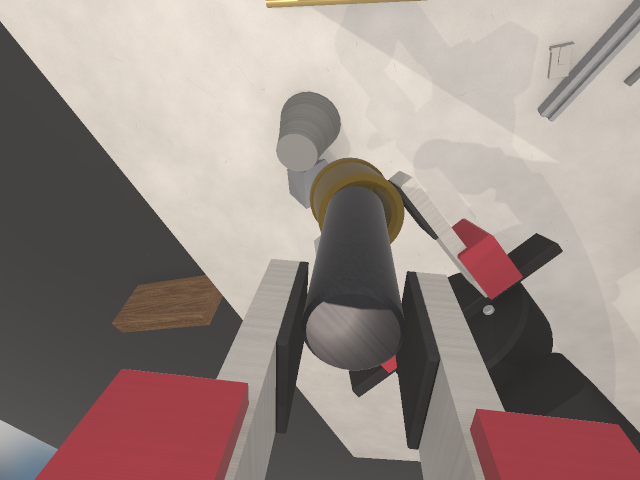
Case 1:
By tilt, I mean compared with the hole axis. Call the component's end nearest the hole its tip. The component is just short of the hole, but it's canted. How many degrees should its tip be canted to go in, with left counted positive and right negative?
+10°
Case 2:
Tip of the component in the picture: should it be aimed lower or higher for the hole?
lower
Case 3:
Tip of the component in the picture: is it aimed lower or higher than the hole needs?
higher
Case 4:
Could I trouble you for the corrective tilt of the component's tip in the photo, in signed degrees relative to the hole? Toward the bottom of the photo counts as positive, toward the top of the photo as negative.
+4°
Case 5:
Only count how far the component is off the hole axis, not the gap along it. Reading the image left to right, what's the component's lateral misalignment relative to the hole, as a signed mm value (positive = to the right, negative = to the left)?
-3 mm
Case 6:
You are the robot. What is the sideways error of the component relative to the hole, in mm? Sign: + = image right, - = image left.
-3 mm
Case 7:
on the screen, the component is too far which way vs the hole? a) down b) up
b
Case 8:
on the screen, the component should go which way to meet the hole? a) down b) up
a
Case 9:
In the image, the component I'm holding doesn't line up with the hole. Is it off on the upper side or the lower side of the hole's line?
upper
